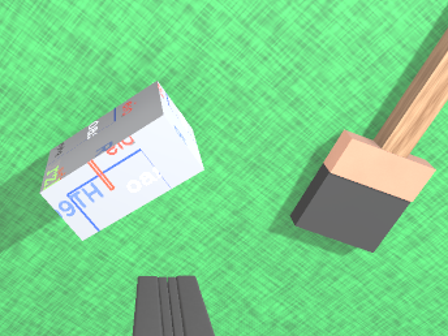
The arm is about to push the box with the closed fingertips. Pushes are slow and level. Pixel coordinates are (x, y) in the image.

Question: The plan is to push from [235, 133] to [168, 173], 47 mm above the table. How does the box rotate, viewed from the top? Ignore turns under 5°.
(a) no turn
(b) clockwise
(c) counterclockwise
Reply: b
